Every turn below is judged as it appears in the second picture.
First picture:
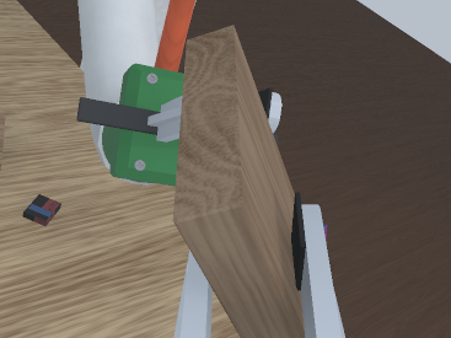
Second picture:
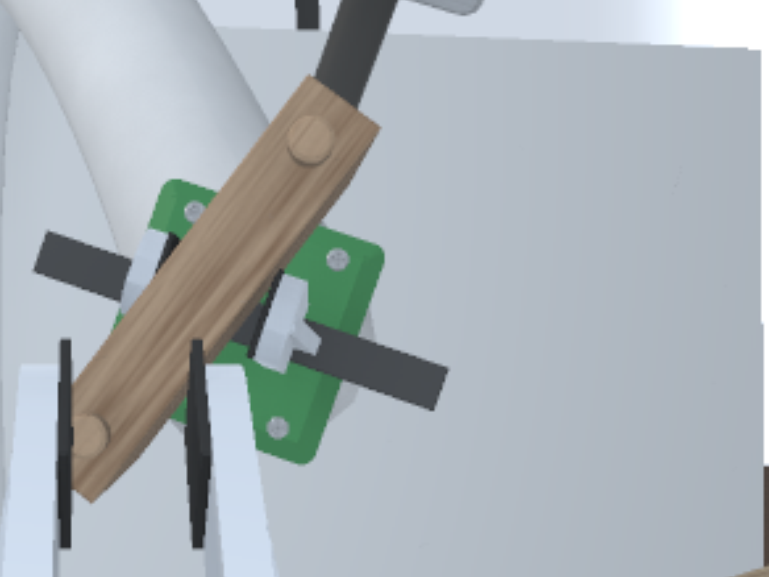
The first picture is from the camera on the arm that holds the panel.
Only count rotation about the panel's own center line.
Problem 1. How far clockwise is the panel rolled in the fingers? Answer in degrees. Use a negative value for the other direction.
18.1
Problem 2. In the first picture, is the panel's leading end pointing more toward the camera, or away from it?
Away
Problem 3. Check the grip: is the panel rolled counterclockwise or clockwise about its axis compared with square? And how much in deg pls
Clockwise, 18.1 deg
